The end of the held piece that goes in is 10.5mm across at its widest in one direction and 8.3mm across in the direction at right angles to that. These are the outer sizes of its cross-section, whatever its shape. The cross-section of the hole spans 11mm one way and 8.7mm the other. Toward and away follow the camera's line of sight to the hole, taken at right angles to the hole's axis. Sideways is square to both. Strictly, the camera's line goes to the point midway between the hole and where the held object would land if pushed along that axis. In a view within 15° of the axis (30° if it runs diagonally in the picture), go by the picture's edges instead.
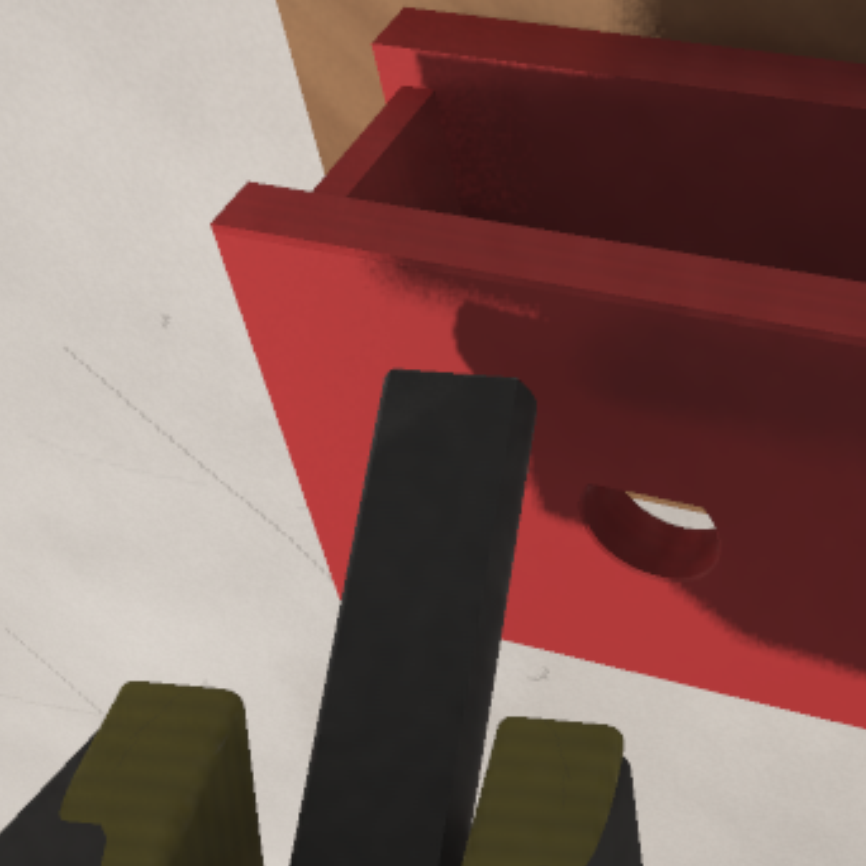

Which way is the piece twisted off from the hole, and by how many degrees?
Clockwise, 7.9°
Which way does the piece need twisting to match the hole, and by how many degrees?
Counterclockwise, 7.9°
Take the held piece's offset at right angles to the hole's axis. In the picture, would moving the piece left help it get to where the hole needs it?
No
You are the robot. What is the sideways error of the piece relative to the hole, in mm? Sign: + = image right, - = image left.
-16 mm
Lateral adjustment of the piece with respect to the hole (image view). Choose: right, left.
Right
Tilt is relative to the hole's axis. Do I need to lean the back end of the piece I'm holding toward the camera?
Yes.
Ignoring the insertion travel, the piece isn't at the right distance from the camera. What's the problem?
It's too close to the camera.
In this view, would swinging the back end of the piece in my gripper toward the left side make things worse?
No
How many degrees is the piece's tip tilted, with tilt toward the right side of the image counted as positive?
-20.5°
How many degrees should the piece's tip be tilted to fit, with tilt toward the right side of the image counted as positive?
20.5°
